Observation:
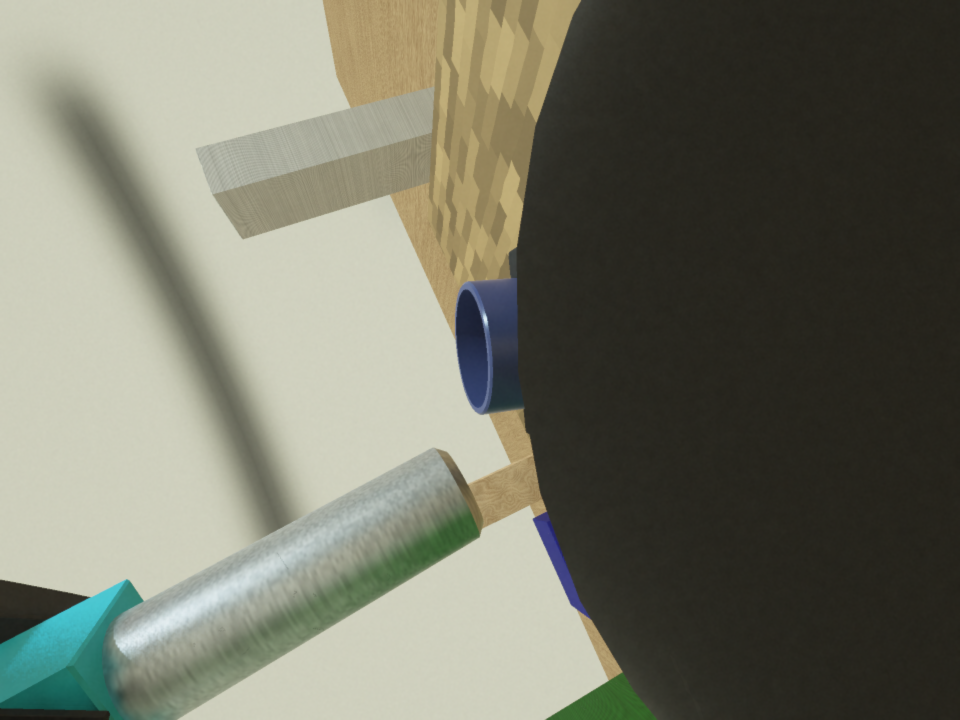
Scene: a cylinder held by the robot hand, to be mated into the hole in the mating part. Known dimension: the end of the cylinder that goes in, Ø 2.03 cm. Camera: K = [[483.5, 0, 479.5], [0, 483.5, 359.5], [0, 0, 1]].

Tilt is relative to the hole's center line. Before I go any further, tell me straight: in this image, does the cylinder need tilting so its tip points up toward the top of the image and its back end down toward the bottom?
No
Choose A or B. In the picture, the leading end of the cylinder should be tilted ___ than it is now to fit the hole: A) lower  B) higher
A
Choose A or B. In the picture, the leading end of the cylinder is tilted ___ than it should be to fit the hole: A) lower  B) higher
B
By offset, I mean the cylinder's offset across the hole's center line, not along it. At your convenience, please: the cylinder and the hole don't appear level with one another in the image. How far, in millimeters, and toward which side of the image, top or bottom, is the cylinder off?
Toward the bottom, 27 mm
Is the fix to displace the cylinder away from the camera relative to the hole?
No
